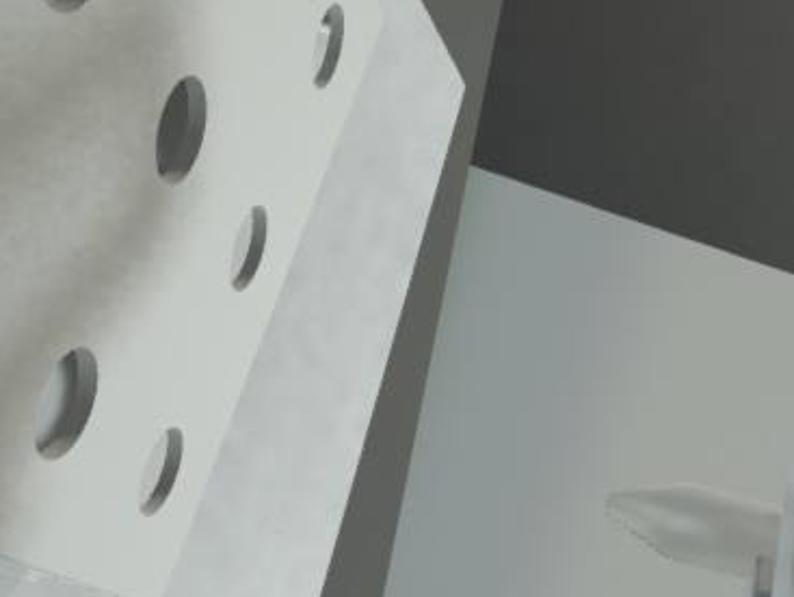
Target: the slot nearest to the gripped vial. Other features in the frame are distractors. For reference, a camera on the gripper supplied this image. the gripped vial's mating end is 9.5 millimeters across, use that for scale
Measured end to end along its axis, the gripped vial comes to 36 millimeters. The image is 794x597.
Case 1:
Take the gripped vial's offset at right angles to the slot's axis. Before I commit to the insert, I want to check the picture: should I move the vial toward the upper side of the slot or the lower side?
Move it toward the lower side in the picture.
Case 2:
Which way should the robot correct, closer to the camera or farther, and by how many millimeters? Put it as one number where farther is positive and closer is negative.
-5.1 mm
